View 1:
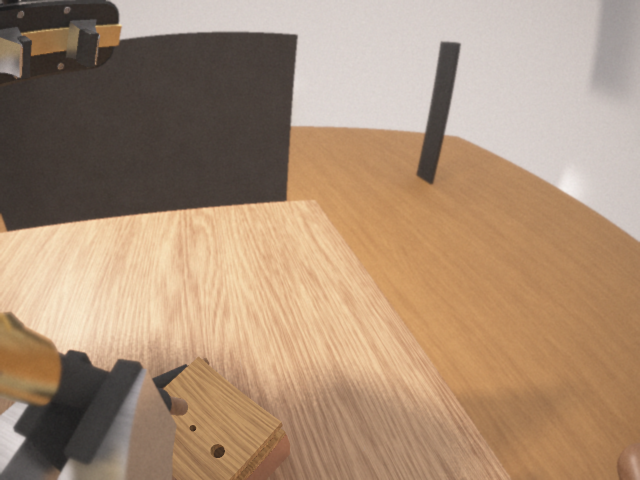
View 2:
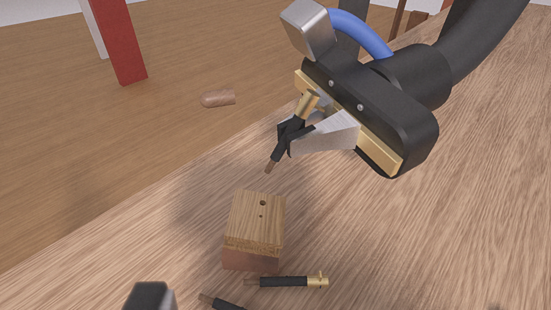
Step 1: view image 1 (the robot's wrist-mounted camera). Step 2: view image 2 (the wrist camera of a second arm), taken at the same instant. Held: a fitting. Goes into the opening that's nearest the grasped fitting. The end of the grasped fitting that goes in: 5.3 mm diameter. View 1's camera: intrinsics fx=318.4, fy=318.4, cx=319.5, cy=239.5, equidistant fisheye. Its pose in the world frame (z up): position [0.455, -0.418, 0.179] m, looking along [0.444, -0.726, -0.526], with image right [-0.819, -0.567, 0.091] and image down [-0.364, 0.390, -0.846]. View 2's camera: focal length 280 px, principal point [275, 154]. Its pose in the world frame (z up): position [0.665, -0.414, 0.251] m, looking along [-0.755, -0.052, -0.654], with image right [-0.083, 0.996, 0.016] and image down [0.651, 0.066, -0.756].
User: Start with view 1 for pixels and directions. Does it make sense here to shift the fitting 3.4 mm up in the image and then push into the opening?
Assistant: No. That move goes the wrong way. Tilt the fitting's tail end 18° up in the image, pivoting on its leading end. Shift the fitting 3.4 mm down in the image. Then slide it straight in.
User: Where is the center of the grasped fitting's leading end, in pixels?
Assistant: [180, 407]
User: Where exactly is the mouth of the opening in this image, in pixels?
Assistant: [217, 451]
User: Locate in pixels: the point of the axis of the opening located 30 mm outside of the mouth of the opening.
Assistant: [192, 429]
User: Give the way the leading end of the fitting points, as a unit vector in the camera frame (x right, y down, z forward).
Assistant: [0.02, 0.53, 0.85]
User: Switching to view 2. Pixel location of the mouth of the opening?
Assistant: [262, 202]
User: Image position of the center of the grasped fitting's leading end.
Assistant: [266, 172]
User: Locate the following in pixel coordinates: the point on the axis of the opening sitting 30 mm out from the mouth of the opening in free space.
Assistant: [268, 180]
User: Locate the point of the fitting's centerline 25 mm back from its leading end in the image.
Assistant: [281, 148]
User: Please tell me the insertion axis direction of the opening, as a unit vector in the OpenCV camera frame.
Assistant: [-0.18, 0.74, 0.65]
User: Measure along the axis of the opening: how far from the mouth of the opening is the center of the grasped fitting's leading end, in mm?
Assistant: 41.8 mm
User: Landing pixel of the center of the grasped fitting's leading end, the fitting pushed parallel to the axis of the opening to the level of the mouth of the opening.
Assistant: [259, 204]
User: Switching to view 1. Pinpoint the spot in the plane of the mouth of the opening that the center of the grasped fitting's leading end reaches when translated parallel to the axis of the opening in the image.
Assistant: [217, 443]
